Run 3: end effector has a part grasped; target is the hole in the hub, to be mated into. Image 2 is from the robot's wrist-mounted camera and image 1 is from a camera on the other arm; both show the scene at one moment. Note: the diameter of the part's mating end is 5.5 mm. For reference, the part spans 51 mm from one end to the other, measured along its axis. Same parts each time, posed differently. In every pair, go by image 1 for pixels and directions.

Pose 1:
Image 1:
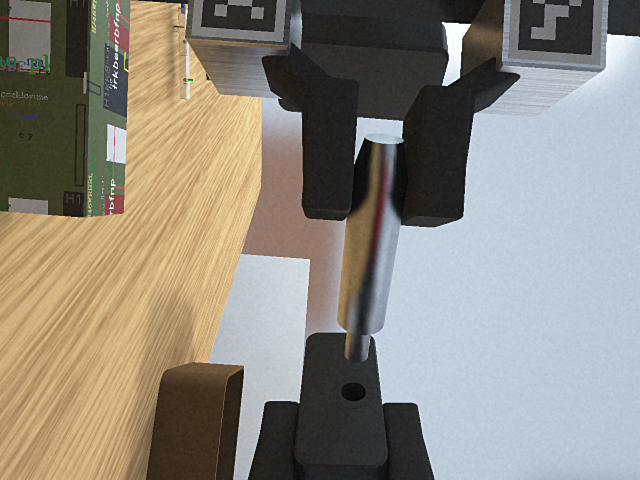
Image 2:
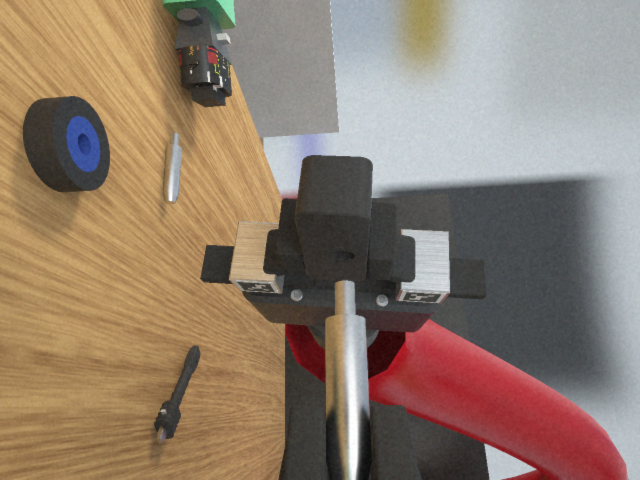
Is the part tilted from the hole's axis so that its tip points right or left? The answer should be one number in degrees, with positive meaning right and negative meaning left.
-4.9

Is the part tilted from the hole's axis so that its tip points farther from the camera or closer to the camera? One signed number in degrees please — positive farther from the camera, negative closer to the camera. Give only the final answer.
1.5

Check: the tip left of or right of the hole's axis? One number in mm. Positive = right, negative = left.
0.4

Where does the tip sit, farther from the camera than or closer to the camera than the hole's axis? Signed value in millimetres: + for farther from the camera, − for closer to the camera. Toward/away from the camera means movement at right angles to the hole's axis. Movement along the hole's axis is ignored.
2.0
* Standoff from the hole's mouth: 8.9 mm

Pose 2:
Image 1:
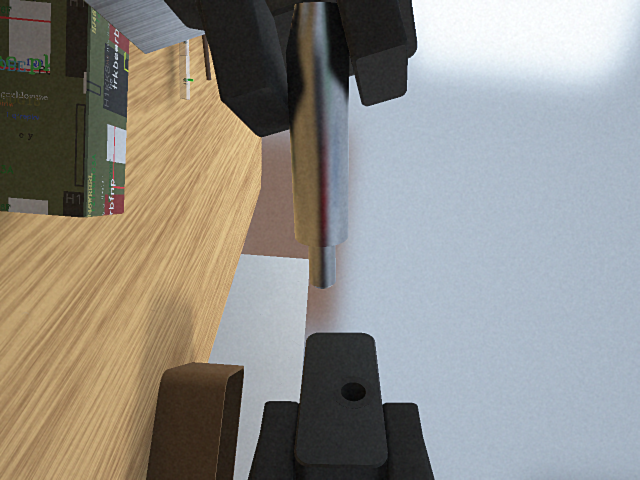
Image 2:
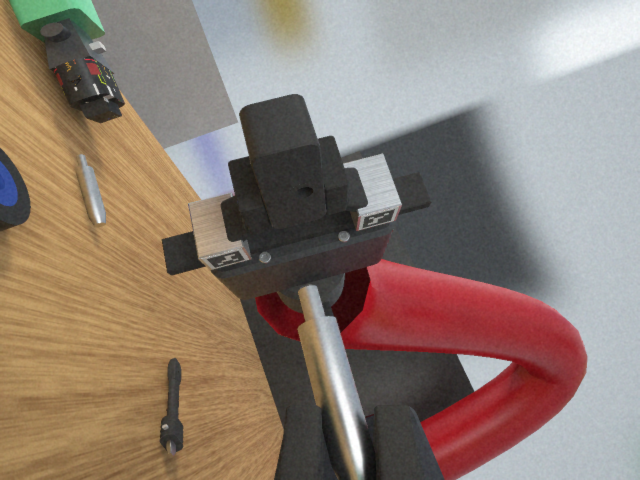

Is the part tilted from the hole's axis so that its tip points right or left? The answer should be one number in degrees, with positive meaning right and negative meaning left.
0.0

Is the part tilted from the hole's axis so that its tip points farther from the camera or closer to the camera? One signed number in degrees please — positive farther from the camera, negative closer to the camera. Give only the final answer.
-2.2

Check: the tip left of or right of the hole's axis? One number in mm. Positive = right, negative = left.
-6.7

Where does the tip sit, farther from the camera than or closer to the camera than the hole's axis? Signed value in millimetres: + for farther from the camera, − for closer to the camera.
0.1
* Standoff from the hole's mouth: 30.1 mm

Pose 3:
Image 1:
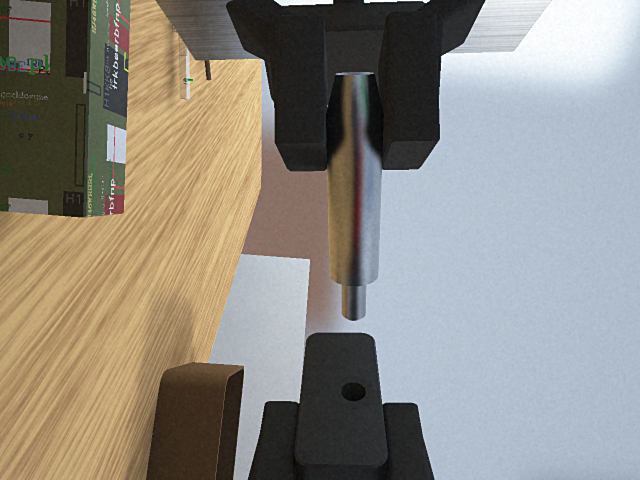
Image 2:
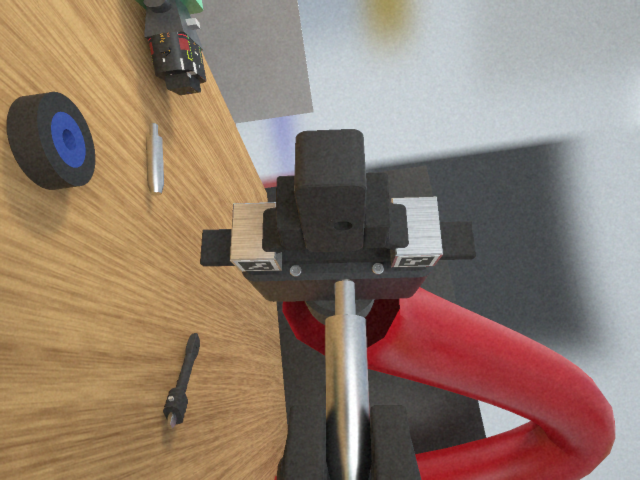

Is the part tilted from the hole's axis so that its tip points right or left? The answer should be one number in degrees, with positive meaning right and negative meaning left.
0.4

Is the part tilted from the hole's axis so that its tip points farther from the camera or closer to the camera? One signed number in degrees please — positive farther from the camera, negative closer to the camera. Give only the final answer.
-0.9

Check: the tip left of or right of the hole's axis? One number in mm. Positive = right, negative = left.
-0.2

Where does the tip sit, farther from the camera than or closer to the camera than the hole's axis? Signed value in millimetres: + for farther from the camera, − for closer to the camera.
3.8
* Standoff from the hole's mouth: 19.3 mm

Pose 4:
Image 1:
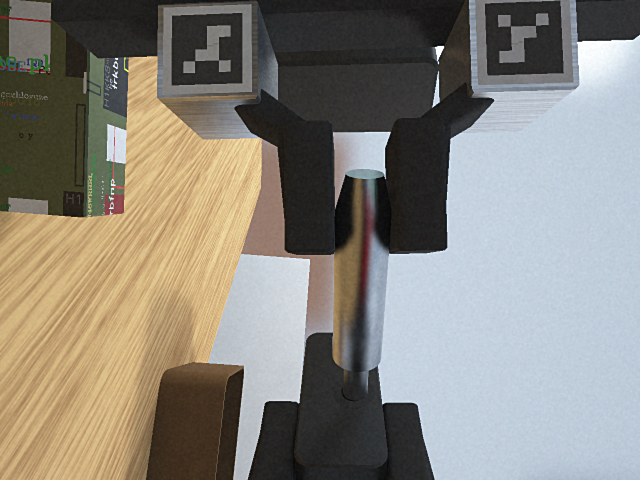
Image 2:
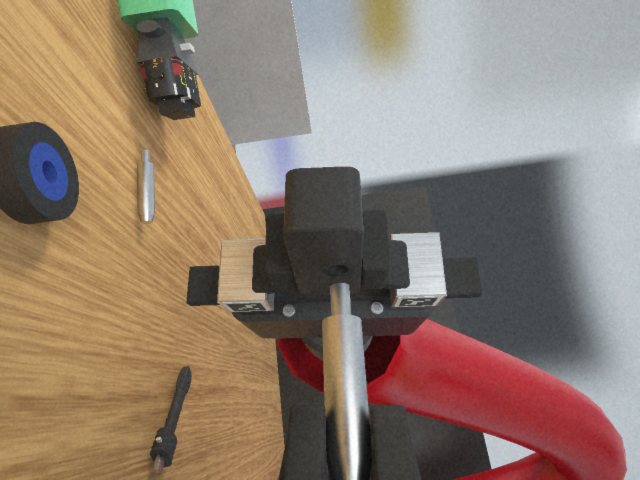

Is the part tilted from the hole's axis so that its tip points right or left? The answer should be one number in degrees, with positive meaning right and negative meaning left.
-1.2

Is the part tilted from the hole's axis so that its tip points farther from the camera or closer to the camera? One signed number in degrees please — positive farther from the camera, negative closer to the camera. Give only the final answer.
-2.6

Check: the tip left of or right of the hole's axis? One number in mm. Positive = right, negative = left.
0.4

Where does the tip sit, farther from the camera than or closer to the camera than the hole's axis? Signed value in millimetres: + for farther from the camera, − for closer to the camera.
-3.7
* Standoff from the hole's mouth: 2.9 mm
